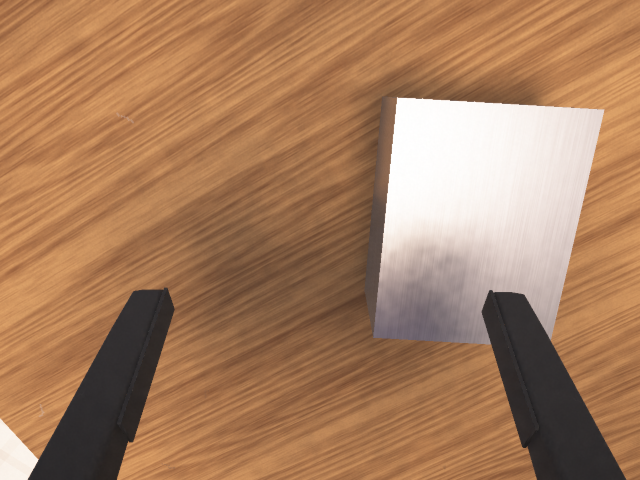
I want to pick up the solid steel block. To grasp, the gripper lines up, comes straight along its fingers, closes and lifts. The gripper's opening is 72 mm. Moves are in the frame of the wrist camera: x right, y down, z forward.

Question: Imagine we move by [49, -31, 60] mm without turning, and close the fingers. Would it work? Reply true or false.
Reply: true
